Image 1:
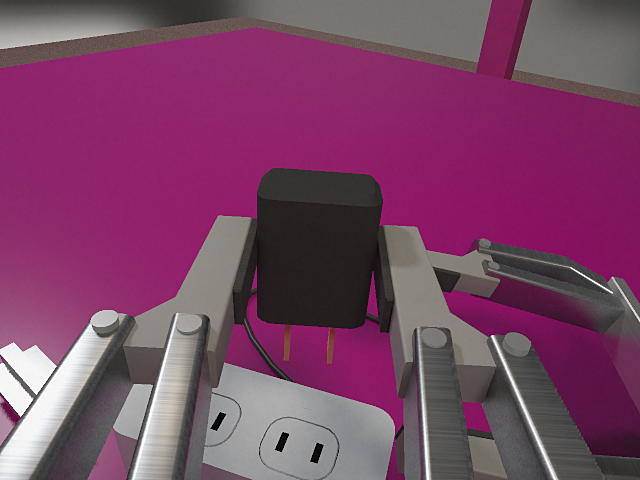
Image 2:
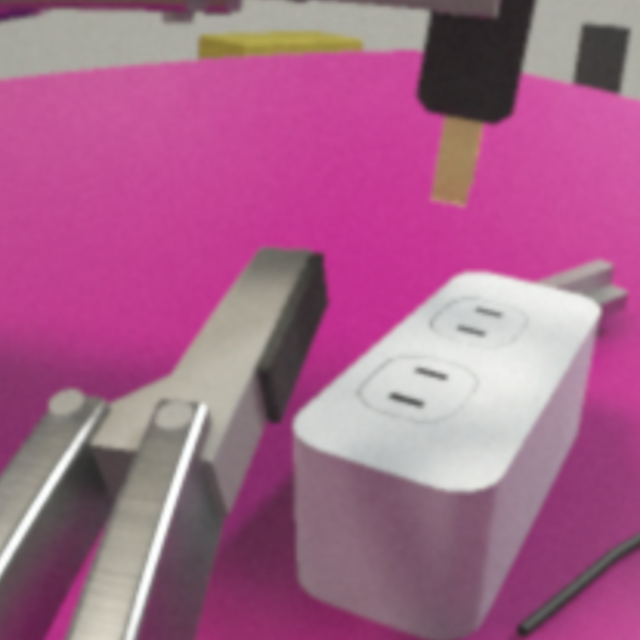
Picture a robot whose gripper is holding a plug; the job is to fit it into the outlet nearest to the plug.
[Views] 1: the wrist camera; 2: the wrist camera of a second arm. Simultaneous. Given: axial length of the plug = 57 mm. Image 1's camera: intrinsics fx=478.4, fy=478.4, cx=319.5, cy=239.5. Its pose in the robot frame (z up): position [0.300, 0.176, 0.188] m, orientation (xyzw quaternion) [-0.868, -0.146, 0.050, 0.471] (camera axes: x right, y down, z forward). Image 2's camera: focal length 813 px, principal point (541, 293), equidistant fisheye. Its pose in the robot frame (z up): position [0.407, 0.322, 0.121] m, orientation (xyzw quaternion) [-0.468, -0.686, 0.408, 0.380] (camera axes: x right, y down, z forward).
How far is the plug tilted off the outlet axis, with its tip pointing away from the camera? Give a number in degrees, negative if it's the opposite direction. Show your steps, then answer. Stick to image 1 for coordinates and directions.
If it were straight, the plug would be seen about 43° from end-on
It's seen about 46° from end-on
Its tail end leans 46 - 43 = 3° away from the camera, so its tip points towards the camera
Final answer: -3
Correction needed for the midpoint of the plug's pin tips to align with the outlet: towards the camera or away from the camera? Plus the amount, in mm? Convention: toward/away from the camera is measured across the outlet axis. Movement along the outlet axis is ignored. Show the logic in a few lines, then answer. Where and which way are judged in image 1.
Image 1: tip at (308, 355), outlet at (299, 447)
Image 2: tip at (452, 192), outlet at (419, 386)
Let g be the gap along the axis, d the offset away from image 1's camera, and s the offset to the right in image 1
s ≈ 1.3 mm
In image 1 it looks 25.4 mm out along the axis: 0.55 g + 0.84 d - 0.01 s = 25.4
In image 2 it looks 35.9 mm out along the axis: 0.87 g - 0.04 d - 0.49 s = 35.9
Solving: g = 42.1 mm, d = 2.7 mm
Final answer: Towards, 2.7 mm
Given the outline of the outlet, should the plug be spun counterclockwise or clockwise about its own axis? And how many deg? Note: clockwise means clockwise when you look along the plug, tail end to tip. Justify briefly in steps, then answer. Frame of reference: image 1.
Across its tip, its midline runs from (284, 353) to (331, 356)
Matched to the outlet, that would run from (285, 349) to (330, 361)
So it's rolled about 16° counterclockwise
Final answer: Clockwise, 16 deg
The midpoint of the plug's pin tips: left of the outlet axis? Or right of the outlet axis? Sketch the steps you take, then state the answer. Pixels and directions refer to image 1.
Tip at (308, 355), outlet at (299, 447)
Gap along the axis ≈ 42.2 mm
Pushed straight in, it lands at (303, 440)
Its miss has a component of 3.8 px right
Scale that way ≈ 2.89 px/mm
Offset = 3.8 / 2.89 = 1.3 mm
Final answer: Right
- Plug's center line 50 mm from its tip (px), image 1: (319, 205)
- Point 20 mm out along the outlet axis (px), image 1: (301, 410)
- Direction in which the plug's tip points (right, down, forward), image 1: [-0.07, 0.86, 0.50]
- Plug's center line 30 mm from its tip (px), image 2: (481, 31)
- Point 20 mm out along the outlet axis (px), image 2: (427, 297)
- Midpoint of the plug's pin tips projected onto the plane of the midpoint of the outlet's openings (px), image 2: (432, 391)
